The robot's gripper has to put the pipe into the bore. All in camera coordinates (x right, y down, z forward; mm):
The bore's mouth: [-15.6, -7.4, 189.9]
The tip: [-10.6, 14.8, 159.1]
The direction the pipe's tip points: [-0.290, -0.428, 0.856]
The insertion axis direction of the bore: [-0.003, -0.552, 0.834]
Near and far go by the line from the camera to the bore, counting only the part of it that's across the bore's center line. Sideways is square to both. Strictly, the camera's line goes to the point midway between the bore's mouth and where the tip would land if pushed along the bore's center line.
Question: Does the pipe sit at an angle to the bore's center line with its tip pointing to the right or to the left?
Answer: Left

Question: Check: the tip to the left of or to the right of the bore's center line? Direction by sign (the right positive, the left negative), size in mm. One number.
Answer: 5.1

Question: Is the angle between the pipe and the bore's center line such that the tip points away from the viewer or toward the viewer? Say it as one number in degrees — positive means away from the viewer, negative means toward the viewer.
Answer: 9

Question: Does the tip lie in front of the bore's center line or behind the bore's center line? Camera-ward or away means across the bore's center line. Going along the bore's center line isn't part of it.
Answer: Behind
